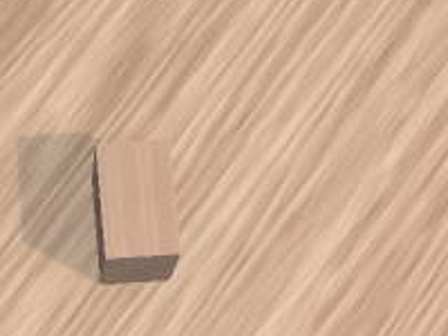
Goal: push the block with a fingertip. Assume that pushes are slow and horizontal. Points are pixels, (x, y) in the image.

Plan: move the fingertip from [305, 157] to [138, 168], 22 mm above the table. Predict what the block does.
It slides, and turns counterclockwise by about 50° (seen from above).
